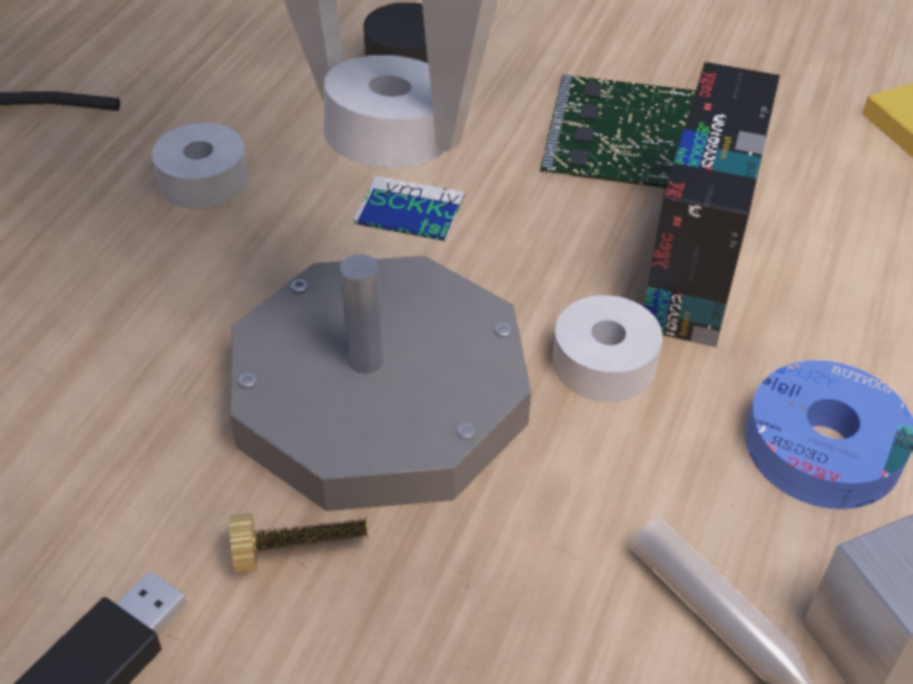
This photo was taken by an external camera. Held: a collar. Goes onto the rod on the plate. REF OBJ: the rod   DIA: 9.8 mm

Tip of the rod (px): (359, 266)
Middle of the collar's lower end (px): (387, 134)
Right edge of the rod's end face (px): (377, 265)
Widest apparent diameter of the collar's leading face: 126 px
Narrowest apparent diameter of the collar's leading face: 65 px
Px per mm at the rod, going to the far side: 2.6
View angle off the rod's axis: 47°
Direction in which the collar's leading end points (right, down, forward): [-0.09, 0.76, 0.65]
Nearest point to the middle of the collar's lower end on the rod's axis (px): (351, 160)
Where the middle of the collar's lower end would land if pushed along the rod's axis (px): (391, 240)
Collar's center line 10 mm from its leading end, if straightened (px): (385, 100)
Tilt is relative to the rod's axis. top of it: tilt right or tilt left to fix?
left
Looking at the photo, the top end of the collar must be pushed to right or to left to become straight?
left
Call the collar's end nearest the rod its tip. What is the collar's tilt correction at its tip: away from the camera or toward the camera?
The tip needs 6° away from the camera.
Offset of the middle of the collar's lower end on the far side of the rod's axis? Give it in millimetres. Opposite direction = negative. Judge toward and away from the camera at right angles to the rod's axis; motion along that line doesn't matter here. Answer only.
9
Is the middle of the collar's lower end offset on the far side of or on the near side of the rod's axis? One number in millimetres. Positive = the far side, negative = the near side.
9
